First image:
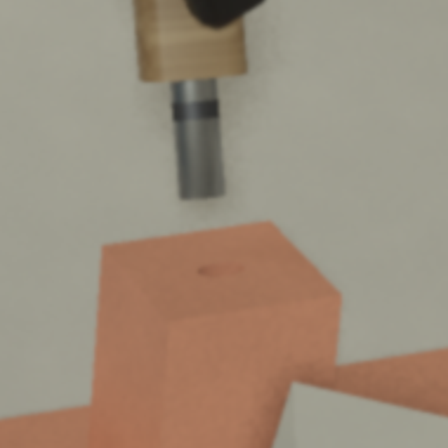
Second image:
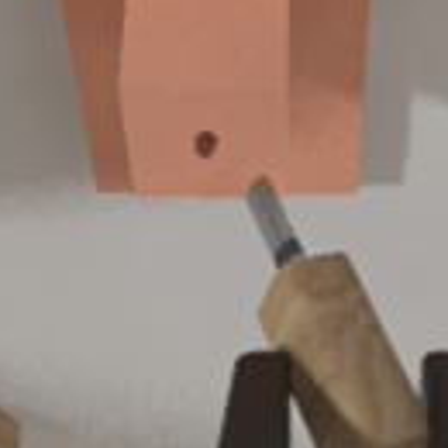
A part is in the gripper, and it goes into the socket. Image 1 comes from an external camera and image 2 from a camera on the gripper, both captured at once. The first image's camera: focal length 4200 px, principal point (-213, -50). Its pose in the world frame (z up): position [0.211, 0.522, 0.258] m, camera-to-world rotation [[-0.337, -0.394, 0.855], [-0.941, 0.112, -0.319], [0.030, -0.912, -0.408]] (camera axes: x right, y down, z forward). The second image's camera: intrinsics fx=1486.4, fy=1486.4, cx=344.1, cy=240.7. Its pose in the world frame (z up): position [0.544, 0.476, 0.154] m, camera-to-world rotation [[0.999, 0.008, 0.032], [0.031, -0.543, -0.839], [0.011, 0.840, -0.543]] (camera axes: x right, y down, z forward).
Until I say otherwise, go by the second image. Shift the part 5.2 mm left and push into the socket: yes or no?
No. Swing the part's rear end 22 degrees left, pivoting on its tip. Twist it 17 degrees counterclockwise, as seen from its rear end. Then make that move, and push it straight in.

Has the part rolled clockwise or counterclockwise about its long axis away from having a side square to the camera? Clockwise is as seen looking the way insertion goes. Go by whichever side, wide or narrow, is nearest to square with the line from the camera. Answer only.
Clockwise

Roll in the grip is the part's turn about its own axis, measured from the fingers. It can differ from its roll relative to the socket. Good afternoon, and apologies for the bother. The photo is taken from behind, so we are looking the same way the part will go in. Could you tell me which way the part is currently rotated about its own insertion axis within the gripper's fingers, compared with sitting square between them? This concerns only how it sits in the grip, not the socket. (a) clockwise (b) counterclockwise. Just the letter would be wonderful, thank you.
a

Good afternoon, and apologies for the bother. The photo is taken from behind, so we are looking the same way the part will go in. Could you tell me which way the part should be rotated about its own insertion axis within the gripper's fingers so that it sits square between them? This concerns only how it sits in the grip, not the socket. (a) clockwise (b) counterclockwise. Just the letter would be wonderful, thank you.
b
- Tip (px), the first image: (202, 197)
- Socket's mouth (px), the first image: (220, 269)
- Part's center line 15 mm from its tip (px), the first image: (190, 45)
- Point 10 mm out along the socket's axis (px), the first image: (228, 178)
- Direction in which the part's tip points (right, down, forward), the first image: [0.08, 1.00, 0.05]
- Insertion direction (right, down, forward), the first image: [-0.03, 0.91, 0.41]
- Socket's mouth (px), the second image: (206, 145)
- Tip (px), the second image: (257, 189)
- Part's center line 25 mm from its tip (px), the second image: (355, 402)
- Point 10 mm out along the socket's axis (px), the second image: (202, 228)
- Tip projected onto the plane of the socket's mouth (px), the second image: (258, 146)
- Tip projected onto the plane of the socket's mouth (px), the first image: (198, 245)
